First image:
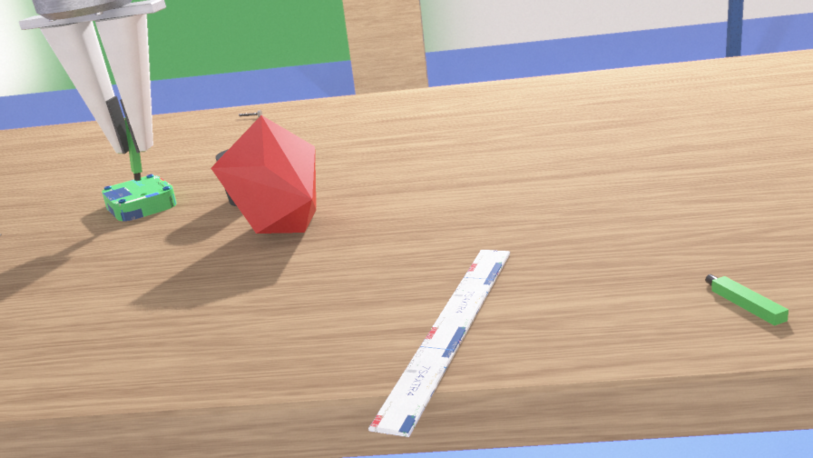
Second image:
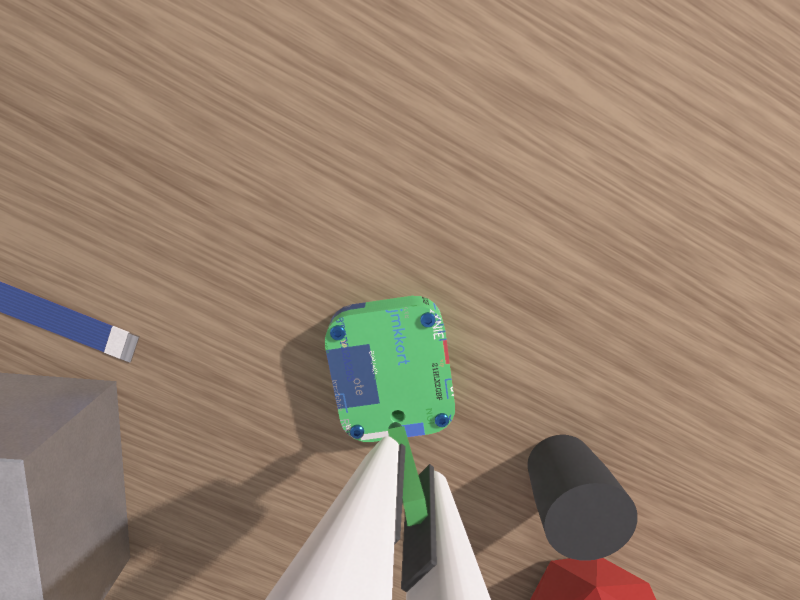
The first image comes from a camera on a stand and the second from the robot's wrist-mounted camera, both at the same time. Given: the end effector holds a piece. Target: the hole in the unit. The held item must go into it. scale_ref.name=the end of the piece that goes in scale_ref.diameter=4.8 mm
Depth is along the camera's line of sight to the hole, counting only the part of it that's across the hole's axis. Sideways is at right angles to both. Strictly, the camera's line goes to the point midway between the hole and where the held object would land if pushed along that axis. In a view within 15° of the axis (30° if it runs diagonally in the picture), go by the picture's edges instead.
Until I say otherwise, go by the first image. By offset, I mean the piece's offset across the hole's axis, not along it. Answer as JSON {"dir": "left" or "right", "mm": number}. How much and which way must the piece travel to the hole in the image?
{"dir": "right", "mm": 1}

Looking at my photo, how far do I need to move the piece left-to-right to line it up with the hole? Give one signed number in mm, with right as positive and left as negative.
+1 mm

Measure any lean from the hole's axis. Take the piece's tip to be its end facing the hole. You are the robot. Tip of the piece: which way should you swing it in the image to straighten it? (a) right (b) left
a

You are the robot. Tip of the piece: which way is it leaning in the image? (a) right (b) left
b

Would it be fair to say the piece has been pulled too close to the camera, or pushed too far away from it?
pushed

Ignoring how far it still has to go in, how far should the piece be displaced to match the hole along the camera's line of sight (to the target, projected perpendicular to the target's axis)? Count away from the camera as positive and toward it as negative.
-2 mm

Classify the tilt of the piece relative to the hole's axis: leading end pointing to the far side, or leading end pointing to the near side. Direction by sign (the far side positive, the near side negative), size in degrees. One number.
-2

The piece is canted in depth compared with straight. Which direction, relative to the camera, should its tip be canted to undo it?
Away from the camera

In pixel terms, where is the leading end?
(137, 180)

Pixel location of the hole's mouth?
(143, 194)

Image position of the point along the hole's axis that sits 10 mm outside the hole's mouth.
(139, 181)

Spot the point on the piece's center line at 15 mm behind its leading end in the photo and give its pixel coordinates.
(135, 159)

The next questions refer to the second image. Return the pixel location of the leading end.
(395, 428)

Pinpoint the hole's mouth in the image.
(397, 416)

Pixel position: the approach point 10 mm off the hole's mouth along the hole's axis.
(398, 431)

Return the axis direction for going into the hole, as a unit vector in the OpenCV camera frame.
[-0.01, -0.29, 0.96]

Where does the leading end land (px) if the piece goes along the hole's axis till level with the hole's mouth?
(395, 412)

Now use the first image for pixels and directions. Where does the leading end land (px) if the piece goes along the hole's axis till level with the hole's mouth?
(141, 194)
